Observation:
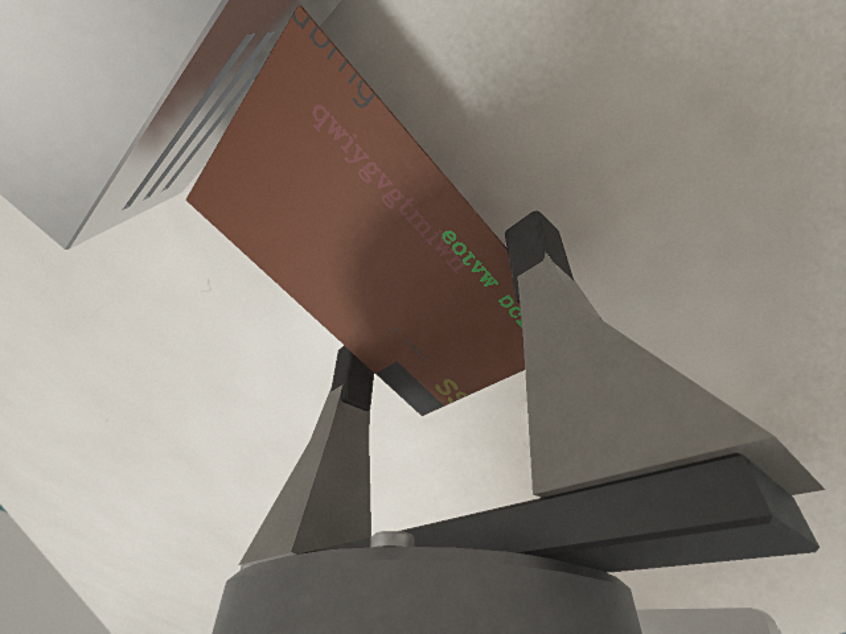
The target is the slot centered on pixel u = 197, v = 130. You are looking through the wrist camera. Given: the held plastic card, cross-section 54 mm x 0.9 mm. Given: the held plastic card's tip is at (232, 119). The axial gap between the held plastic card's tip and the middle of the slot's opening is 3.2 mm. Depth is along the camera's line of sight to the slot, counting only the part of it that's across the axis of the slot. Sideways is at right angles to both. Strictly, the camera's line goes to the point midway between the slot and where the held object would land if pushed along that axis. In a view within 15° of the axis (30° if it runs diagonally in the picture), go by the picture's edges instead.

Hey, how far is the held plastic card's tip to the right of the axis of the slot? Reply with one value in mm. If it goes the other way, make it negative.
6.9
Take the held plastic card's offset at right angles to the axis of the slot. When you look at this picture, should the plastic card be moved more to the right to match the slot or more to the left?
left
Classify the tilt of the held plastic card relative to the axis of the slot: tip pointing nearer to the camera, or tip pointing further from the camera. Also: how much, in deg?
further, 5°
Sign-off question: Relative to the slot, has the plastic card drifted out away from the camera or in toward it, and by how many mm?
In toward the camera, 3.2 mm
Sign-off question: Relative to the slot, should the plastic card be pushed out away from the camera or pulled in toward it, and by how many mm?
Out away from the camera, 3.2 mm
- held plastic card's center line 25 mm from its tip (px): (321, 210)
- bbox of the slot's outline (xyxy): [141, 31, 275, 201]
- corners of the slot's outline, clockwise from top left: (267, 32), (275, 31), (149, 197), (141, 201)
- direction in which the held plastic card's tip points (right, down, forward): [-0.68, -0.69, -0.27]
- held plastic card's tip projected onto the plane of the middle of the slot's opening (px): (220, 105)
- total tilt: 7°
